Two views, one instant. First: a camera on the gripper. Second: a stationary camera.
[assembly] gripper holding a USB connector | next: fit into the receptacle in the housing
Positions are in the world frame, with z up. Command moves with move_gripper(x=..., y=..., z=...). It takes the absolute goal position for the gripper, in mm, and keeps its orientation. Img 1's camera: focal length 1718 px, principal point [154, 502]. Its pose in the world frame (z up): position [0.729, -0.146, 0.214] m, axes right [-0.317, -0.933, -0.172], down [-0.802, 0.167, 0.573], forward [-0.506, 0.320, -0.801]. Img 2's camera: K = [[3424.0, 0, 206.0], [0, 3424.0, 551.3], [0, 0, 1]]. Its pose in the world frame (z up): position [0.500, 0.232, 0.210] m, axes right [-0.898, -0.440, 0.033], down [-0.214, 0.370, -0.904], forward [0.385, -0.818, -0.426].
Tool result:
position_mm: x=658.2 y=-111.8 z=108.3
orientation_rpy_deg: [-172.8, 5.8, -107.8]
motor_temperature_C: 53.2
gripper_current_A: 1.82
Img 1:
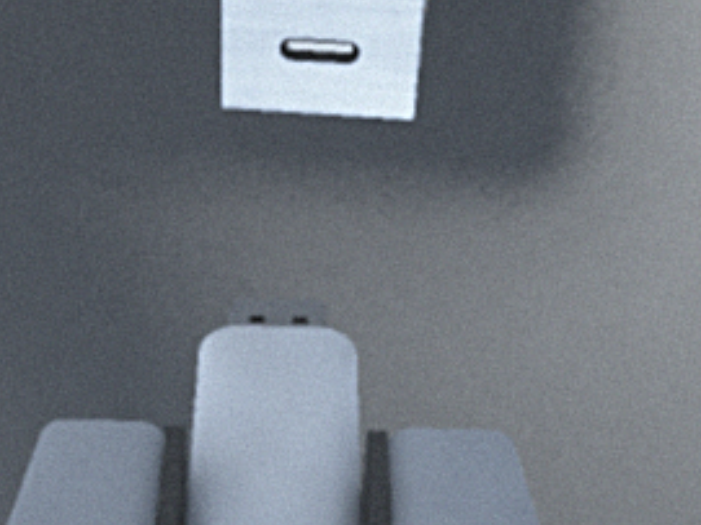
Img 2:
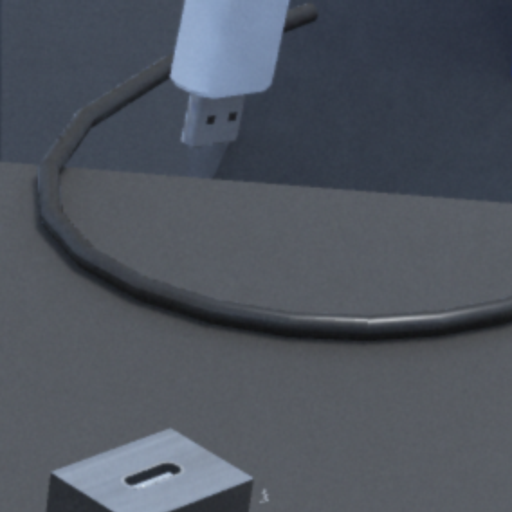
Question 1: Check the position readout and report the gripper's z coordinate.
108.3 mm
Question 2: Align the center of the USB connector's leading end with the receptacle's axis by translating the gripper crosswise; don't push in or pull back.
move_gripper(x=659.0, y=-110.9, z=108.4)
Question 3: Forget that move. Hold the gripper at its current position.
move_gripper(x=658.2, y=-111.8, z=108.3)
